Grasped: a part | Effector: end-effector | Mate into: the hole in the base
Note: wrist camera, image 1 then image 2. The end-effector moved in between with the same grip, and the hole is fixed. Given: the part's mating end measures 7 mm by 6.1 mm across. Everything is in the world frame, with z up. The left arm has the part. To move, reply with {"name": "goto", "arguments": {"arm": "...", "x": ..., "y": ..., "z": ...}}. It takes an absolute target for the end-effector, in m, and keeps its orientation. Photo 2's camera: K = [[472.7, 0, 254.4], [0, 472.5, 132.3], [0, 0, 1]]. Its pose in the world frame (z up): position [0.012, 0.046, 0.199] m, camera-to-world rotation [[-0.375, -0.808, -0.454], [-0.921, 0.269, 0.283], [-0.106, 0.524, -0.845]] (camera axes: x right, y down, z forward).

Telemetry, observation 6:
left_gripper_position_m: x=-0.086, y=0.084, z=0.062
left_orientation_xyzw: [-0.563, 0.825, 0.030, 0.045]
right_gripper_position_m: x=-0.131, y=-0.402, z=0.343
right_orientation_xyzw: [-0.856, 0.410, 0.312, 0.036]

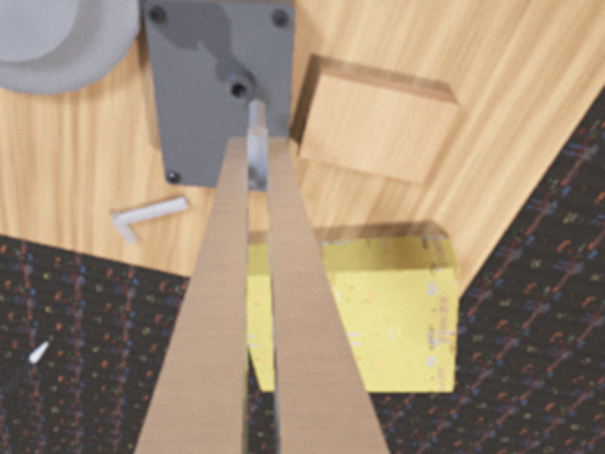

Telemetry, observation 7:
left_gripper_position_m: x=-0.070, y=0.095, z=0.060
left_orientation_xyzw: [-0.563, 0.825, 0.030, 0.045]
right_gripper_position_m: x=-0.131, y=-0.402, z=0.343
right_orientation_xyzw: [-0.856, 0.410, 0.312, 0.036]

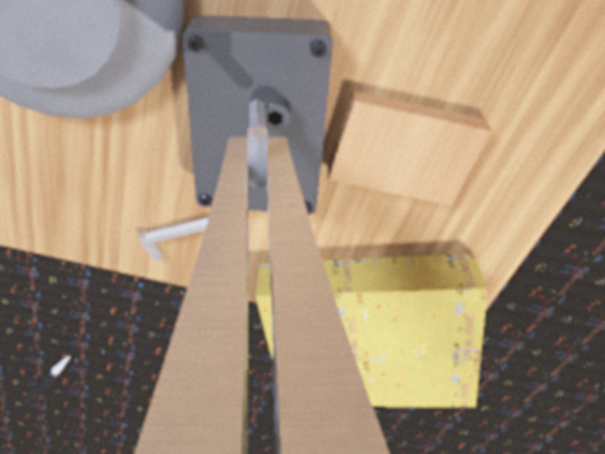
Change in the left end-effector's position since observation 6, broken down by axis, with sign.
x=0.016, y=0.011, z=-0.002
